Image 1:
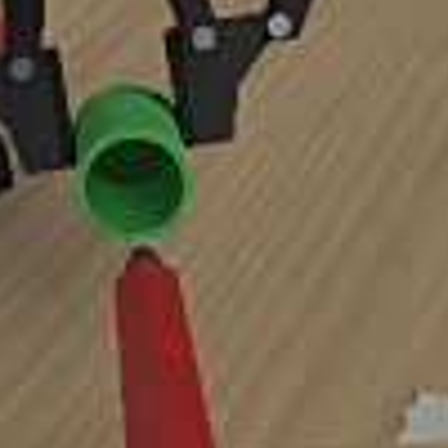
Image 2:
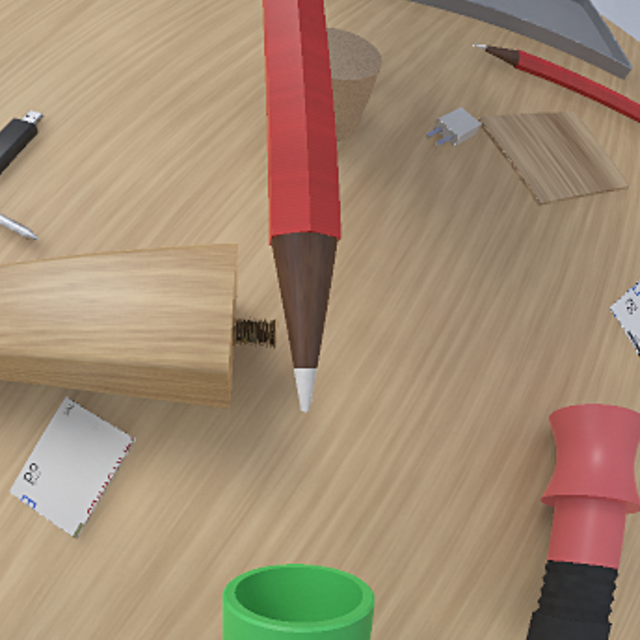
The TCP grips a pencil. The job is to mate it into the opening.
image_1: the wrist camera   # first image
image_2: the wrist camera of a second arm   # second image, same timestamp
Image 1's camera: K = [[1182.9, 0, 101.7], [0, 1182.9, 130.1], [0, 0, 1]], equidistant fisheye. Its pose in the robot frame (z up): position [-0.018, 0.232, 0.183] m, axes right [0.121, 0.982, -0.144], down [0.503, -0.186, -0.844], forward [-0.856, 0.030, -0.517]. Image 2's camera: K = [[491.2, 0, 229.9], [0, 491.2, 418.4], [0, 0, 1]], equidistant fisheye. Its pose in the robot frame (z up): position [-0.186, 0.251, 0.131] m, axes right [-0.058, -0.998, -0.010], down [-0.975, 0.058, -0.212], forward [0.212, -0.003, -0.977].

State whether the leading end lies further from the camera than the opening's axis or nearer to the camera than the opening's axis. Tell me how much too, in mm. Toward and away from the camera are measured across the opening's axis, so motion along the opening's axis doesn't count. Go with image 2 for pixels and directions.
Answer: further, 2.1 mm

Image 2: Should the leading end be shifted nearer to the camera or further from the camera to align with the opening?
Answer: nearer

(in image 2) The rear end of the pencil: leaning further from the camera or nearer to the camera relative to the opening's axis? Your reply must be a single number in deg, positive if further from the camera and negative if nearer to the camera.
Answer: 0.0

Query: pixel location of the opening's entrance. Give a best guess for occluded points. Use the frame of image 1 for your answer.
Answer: (134, 186)

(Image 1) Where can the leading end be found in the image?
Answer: (140, 241)

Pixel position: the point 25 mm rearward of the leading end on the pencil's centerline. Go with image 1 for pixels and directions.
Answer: (148, 297)

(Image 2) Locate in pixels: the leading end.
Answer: (305, 411)

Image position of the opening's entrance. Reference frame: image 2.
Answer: (299, 591)

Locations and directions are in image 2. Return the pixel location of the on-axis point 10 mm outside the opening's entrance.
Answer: (302, 525)

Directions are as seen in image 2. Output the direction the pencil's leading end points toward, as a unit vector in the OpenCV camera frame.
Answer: [0.00, 1.00, 0.10]

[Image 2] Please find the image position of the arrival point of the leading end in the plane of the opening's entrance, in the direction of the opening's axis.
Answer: (299, 585)

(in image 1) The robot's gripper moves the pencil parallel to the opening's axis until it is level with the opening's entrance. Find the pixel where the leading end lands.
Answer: (134, 197)
